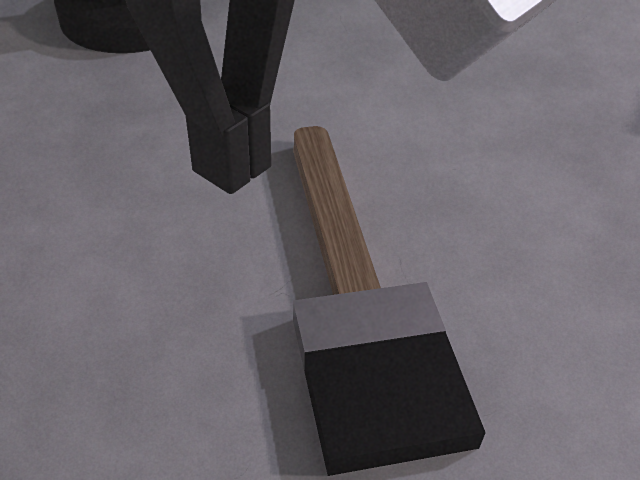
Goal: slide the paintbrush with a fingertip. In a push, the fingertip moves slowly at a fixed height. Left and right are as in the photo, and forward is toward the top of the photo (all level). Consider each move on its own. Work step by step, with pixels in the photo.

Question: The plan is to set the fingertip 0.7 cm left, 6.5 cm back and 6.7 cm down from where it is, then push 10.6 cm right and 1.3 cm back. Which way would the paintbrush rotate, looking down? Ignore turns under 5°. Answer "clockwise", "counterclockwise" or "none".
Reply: Center of mass: (360, 304)
Path: (207, 426) to (505, 465)
Looking along the push, its line passes 6.6 cm right of the center of mass.
Pushing on the right turns it counterclockwise.
Answer: counterclockwise

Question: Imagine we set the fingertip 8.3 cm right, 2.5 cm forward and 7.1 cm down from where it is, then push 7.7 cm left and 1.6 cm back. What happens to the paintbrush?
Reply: Center of mass: (360, 304)
Path: (428, 254) to (255, 277)
Looking along the push, its line passes 2.3 cm right of the center of mass.
Pushing on the right turns it counterclockwise.
Answer: It slides, and turns counterclockwise by about 45° (seen from above).

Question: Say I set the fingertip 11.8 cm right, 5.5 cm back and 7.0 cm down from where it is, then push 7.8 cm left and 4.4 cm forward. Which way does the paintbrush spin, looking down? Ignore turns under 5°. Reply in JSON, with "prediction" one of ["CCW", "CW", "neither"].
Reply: Center of mass: (360, 304)
Path: (543, 413) to (334, 315)
Looking along the push, its line passes 1.1 cm left of the center of mass.
Pushing on the left turns it clockwise.
Answer: {"prediction": "CW"}

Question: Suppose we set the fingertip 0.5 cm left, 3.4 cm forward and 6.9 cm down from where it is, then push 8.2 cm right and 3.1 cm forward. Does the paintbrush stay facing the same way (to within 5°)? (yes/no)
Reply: Center of mass: (360, 304)
Path: (236, 233) to (409, 191)
Looking along the push, its line passes 5.6 cm left of the center of mass.
Pushing on the left turns it clockwise.
Answer: no

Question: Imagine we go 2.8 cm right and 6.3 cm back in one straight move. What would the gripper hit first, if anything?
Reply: Path of the gripper's tip: (232, 168) to (310, 309)
Height above the table: 7.6 cm to 7.6 cm
Nothing is in the way.
Answer: Nothing
